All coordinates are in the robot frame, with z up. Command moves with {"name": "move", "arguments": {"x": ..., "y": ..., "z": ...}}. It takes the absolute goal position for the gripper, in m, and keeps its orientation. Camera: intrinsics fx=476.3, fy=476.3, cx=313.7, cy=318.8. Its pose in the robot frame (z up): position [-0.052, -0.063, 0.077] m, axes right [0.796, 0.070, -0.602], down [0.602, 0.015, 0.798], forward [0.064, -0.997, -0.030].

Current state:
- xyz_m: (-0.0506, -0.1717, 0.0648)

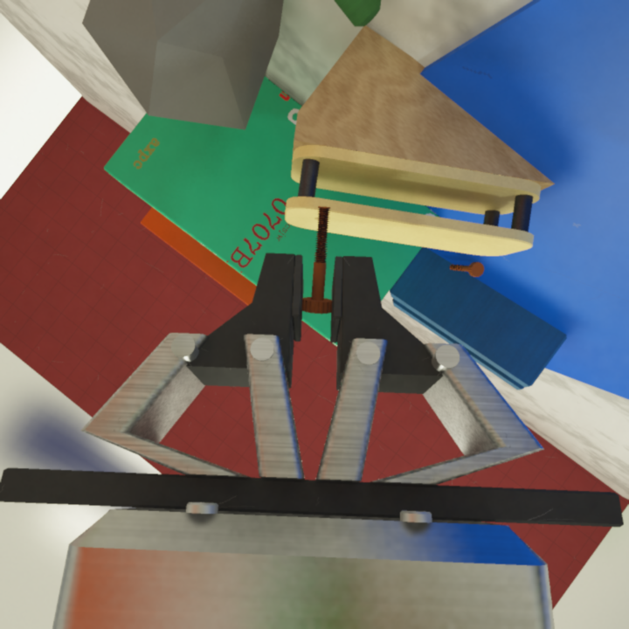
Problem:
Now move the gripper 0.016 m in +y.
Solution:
{"name": "move", "arguments": {"x": -0.0506, "y": -0.1557, "z": 0.0648}}
